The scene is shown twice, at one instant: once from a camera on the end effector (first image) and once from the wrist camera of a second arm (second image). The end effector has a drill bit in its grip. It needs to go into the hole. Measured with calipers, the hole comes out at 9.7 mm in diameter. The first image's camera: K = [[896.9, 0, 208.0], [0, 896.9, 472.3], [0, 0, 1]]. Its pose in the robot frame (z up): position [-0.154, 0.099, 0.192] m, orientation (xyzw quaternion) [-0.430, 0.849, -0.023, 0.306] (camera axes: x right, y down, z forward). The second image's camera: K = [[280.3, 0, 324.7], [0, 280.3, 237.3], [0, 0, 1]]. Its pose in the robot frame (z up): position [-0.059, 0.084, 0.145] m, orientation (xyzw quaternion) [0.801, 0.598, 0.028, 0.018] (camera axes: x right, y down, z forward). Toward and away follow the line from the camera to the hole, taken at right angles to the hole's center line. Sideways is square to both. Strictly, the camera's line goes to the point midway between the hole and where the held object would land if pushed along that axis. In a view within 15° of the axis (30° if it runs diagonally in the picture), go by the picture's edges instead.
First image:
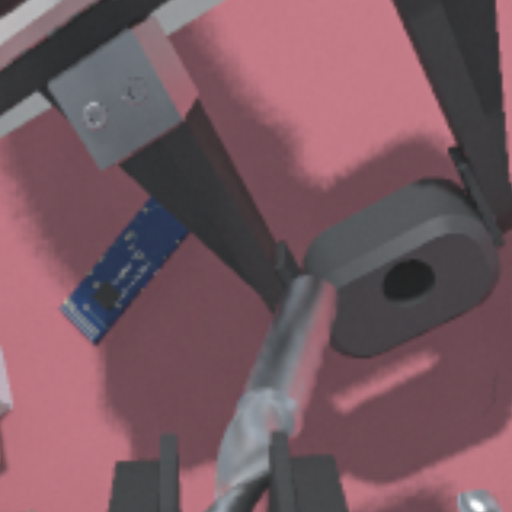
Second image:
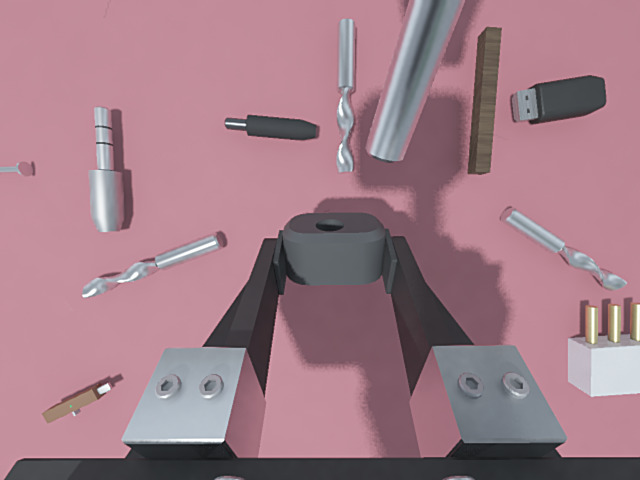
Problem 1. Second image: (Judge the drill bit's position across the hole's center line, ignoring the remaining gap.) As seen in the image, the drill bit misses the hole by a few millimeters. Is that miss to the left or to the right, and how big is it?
To the right, 13.7 mm
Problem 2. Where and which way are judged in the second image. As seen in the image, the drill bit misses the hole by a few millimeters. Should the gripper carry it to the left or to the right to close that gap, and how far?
To the left, 13.7 mm
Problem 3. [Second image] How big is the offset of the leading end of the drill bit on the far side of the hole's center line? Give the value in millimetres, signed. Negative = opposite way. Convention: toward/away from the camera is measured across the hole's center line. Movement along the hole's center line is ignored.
-21.0
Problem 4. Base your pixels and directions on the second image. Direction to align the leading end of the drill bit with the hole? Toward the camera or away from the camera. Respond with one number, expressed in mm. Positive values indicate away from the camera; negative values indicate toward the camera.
21.0
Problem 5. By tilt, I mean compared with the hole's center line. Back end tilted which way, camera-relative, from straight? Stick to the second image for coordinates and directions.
Toward the camera.
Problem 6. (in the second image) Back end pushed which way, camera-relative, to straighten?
Away from the camera.
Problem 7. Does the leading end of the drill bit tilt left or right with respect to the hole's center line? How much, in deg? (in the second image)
Left, 14°
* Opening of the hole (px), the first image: [408, 283]
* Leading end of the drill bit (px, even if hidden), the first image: [311, 299]
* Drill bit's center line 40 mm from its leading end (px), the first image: [253, 461]
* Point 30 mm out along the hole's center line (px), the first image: [443, 377]
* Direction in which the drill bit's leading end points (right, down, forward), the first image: [0.26, -0.63, 0.74]
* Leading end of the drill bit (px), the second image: [382, 156]
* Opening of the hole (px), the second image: [329, 225]
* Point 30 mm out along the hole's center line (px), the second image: [328, 130]
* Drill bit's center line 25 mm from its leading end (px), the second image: [431, 16]
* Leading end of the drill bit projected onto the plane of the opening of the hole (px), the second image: [375, 259]
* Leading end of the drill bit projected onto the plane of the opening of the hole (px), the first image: [295, 220]
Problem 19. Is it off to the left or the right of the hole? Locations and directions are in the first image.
left
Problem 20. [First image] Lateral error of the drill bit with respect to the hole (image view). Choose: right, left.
Left
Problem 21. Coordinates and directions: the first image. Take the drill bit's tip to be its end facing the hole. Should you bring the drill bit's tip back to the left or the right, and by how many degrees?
The left, 15°
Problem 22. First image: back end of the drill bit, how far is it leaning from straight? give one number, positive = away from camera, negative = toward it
-6°
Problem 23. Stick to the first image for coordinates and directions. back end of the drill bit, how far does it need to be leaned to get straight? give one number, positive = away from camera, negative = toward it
+6°
